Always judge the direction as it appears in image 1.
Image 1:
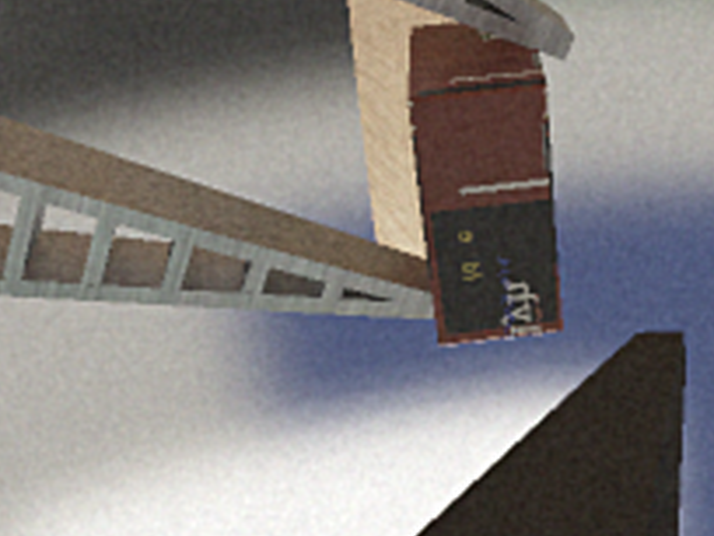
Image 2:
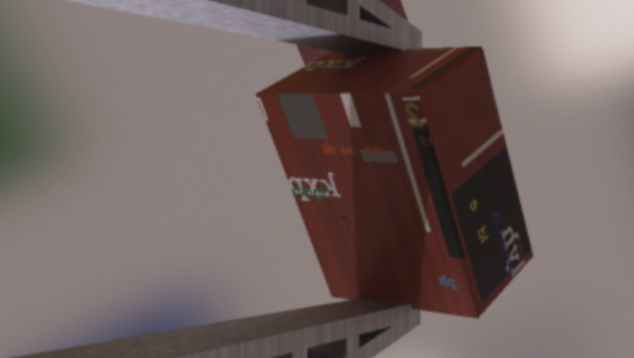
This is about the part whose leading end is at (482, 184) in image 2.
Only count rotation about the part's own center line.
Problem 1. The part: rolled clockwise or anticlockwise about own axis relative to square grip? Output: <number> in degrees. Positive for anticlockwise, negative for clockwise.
28

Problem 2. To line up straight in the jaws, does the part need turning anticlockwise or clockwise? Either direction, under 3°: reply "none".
clockwise
